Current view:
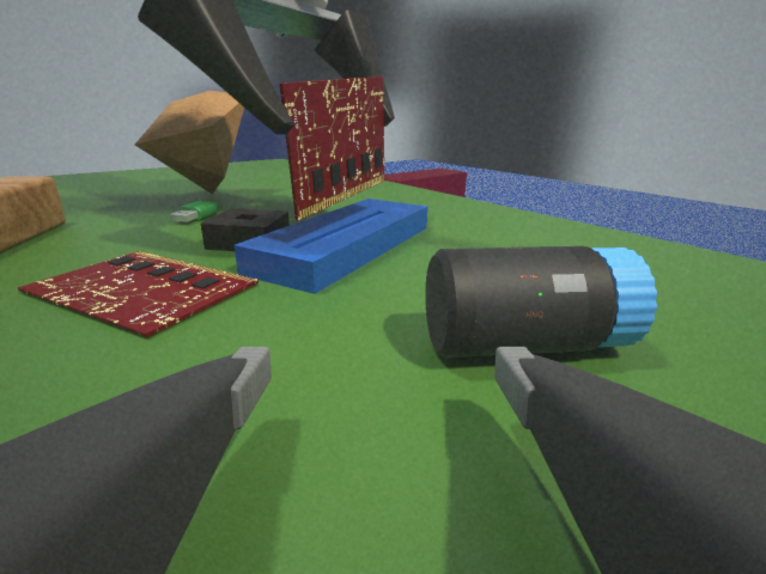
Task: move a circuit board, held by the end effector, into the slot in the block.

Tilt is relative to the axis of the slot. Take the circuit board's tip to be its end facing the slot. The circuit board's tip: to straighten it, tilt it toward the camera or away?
Toward, by 4°.
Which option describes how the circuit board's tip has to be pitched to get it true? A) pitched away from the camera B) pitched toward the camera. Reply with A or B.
B
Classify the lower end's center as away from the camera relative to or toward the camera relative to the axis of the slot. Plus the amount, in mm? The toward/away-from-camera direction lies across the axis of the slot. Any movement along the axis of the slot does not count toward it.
Can't tell exactly from this view: probably between 2.0 mm toward and 8.0 mm away. A closer look or another angle would help.
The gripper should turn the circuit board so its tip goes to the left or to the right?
So the tip goes to the left.
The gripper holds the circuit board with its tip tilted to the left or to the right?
The tip is tilted to the right.
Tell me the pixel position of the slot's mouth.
[344, 227]
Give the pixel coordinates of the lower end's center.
[346, 197]
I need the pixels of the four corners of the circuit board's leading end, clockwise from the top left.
[298, 219], [381, 181], [383, 181], [300, 219]
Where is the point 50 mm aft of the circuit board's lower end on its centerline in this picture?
[339, 91]
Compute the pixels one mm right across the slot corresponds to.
1.9
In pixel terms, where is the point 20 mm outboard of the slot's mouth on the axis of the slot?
[343, 188]
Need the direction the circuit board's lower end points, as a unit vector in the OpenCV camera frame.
[0.02, 0.89, 0.46]
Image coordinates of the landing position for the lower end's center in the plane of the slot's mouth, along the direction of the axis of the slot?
[346, 227]
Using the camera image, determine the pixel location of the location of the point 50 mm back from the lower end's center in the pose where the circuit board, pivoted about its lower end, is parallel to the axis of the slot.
[344, 90]
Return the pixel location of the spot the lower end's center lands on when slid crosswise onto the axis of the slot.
[343, 197]
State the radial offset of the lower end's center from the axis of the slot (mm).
1.5 mm
